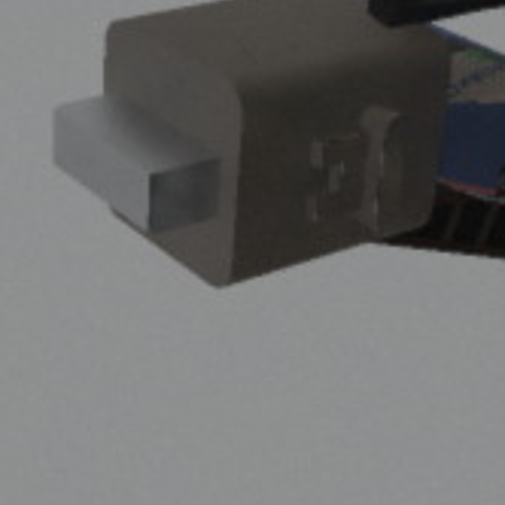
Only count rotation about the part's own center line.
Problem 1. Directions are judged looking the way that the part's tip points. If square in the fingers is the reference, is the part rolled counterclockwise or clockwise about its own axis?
Clockwise
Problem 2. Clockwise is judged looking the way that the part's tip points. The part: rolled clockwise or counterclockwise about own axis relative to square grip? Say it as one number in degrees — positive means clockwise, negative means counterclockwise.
13
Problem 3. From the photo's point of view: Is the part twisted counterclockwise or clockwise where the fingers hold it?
Counterclockwise
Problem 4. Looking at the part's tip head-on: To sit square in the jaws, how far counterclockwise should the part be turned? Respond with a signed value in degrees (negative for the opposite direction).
-13
